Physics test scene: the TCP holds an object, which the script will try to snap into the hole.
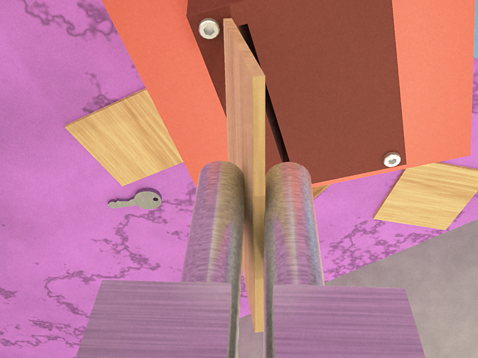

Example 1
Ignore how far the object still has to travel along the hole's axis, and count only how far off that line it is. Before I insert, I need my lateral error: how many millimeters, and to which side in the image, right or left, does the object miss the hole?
12.8 mm, left
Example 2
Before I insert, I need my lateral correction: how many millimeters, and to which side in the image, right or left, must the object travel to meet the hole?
12.8 mm, right
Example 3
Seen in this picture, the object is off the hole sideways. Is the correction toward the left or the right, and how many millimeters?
Toward the right, 12.8 mm
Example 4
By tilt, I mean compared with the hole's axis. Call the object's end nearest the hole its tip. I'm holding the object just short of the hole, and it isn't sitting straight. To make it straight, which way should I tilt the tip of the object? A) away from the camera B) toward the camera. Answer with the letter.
B
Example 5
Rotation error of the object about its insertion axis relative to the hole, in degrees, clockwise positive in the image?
+16
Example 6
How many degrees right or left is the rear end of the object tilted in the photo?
6° right.
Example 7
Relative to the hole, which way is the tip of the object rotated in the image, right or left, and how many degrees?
Left, 6 degrees
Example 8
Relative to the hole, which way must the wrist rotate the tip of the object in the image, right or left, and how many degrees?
Right, 6 degrees
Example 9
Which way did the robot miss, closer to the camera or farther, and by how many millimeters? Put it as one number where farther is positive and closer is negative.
-3.6 mm
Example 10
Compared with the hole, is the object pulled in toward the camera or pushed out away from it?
Pulled in
